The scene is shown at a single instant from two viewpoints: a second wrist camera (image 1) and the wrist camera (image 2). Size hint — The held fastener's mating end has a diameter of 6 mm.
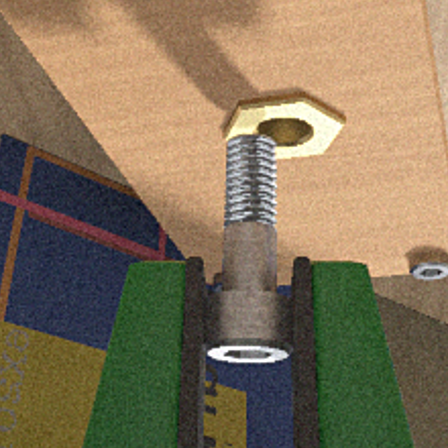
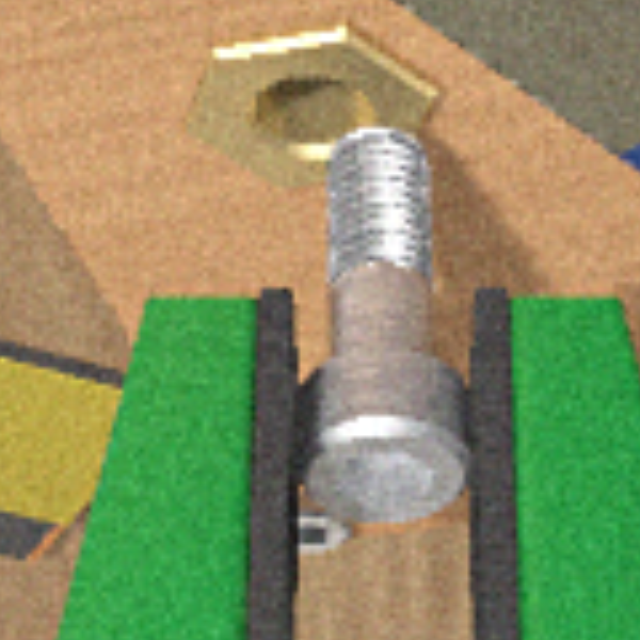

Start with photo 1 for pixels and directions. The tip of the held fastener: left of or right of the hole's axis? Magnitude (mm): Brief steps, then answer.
Tip at [251, 142], hole at [283, 132]
Gap along the axis ≈ 2.0 mm
Pushed straight in, it lands at [251, 127]
Its miss has a component of 32.1 px left
Scale that way ≈ 8.44 px/mm
Offset = 32.1 / 8.44 = 3.8 mm
So: left, 3.8 mm
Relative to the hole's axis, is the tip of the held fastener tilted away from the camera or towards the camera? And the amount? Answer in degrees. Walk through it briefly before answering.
Tip at [251, 142]
20 mm back along its center line: [248, 328]
If it were straight, that would be at [252, 323]
The difference has a component of 6.6 px away from the camera
At about 3.34 px/mm, that's 6.6 / 3.34 = 2.0 mm
Its rear end leans asin(2.0 / 20) = 6° that way, so its tip points towards the camera
So: towards, 6°
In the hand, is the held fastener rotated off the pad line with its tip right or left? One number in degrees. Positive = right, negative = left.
1
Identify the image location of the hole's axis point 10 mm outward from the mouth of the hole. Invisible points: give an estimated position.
[286, 213]
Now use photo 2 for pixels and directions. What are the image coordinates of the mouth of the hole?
[310, 117]
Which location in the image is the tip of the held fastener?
[377, 159]
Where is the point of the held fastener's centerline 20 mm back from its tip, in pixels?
[384, 442]
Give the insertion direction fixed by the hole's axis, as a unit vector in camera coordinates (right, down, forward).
[0.00, -0.86, 0.51]
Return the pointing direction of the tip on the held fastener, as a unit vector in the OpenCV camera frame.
[-0.02, -0.81, 0.59]
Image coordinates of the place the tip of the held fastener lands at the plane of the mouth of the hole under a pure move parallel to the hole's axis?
[377, 131]
